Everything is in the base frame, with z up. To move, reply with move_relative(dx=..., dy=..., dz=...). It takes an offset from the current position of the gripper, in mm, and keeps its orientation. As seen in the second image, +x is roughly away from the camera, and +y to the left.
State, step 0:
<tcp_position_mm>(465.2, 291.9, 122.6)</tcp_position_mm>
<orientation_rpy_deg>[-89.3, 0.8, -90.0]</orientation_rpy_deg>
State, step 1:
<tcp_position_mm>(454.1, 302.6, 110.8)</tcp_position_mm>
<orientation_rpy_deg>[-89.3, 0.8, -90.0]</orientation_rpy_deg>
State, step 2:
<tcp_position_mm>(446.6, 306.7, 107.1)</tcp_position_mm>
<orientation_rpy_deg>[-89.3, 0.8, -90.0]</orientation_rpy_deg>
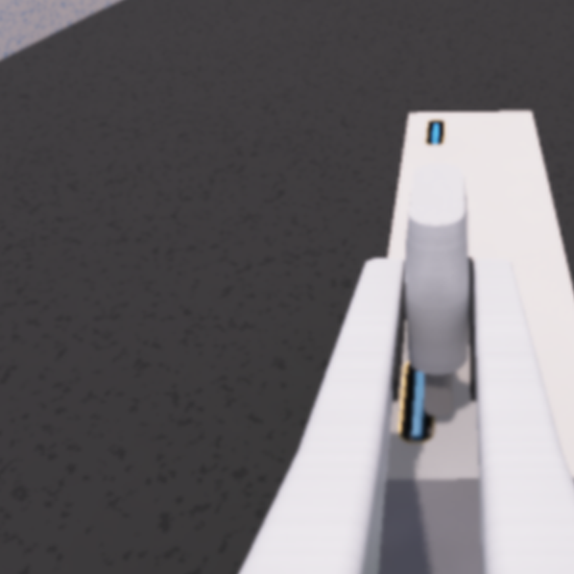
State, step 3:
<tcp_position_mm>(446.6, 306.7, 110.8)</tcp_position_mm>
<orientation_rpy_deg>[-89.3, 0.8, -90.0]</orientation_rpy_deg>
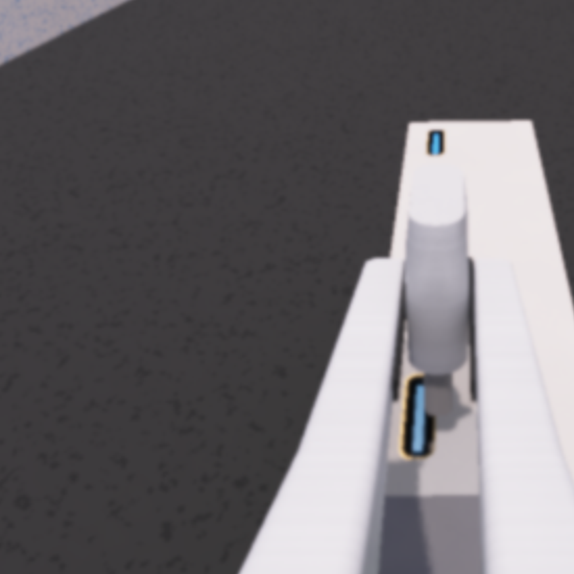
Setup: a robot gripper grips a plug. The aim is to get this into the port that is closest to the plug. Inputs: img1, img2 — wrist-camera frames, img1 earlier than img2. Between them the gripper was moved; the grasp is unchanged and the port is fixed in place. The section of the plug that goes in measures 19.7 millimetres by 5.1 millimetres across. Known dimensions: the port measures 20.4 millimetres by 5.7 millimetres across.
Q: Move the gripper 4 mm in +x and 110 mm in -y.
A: move_relative(dx=4.0, dy=-110.0, dz=0.0)

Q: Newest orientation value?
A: [-89.3, 0.8, -90.0]
